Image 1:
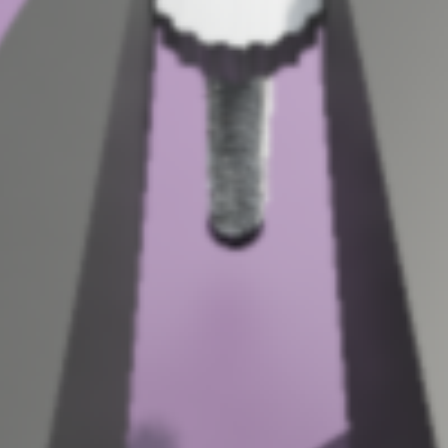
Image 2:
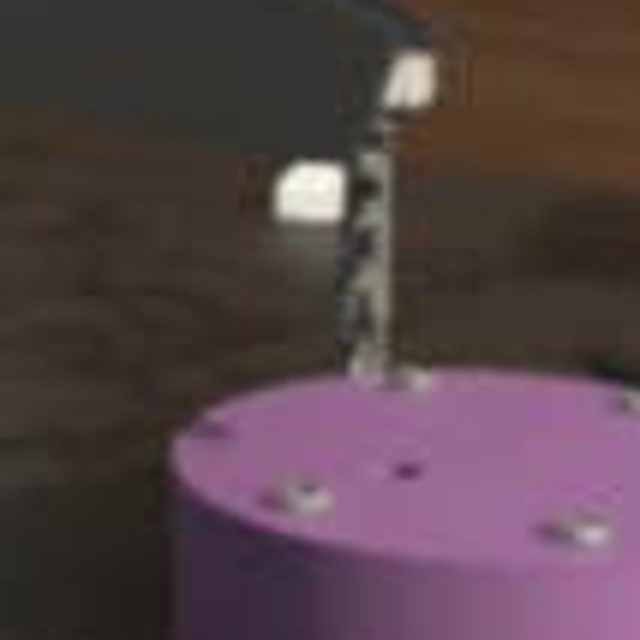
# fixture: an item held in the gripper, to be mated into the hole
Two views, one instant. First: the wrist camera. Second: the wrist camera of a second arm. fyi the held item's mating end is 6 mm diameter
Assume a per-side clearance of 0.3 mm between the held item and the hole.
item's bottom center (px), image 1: (236, 210)
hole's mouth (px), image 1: (235, 223)
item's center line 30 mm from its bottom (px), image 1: (238, 35)
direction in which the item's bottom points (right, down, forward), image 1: [0.00, 0.67, 0.74]
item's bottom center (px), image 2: (359, 376)
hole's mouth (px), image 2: (394, 470)
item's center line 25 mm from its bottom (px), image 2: (366, 168)
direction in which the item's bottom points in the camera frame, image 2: [-0.03, 0.90, 0.44]
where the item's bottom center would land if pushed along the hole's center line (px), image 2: (357, 467)
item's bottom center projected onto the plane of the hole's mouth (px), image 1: (235, 261)
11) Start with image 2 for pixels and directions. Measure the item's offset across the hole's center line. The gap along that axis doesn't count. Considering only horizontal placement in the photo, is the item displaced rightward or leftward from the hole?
It's displaced leftward.
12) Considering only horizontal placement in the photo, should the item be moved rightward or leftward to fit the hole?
It should be moved rightward.
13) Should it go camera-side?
Yes.
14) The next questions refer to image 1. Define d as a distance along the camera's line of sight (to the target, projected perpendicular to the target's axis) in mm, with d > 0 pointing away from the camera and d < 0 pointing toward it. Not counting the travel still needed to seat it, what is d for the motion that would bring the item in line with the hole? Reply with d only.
5
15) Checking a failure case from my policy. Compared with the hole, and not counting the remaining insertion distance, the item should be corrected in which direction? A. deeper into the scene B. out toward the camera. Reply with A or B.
A
